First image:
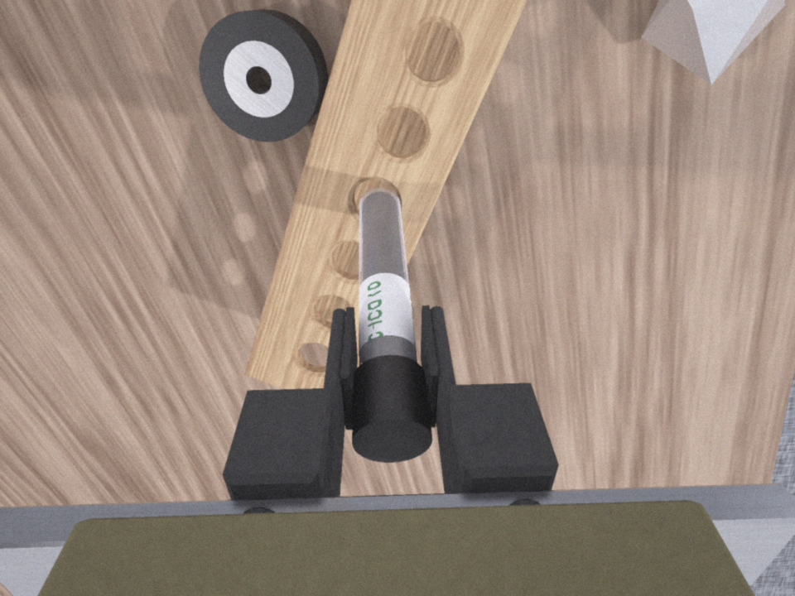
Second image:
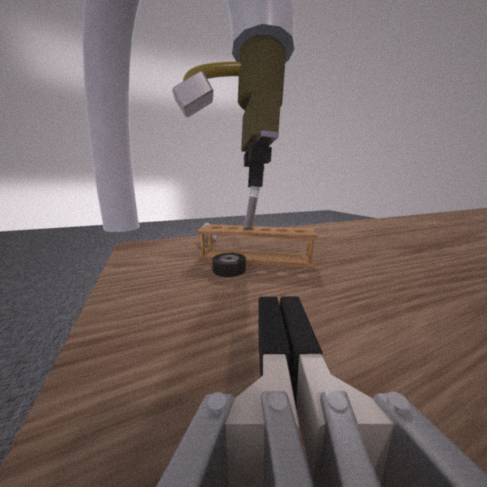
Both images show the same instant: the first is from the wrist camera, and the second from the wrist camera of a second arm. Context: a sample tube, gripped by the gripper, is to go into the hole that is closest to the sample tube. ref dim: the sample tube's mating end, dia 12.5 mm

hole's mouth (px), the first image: (374, 203)
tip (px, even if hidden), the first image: (379, 204)
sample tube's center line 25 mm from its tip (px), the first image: (382, 254)
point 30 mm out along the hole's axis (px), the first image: (360, 244)
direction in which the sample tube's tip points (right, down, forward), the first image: [-0.06, -0.68, 0.73]
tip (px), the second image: (248, 227)
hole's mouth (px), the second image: (248, 228)
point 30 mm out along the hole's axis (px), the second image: (248, 206)
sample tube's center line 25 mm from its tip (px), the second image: (251, 208)
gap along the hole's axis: 1.5 mm
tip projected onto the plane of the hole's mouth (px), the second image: (248, 228)
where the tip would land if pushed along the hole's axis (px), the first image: (380, 202)
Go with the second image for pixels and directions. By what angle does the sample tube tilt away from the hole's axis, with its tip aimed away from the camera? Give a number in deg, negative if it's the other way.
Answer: -10
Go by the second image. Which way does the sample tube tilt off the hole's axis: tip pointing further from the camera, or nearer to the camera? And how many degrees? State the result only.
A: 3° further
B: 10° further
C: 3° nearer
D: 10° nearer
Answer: D
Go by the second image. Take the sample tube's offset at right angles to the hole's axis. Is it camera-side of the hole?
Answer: No.
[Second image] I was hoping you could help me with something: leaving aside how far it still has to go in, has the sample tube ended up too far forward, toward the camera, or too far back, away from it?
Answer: back
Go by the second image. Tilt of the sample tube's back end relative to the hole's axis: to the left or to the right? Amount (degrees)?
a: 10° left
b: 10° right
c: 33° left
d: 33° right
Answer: b
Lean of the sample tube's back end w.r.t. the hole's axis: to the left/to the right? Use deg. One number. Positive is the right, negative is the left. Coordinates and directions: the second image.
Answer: 10
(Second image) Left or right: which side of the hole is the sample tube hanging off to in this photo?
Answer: left
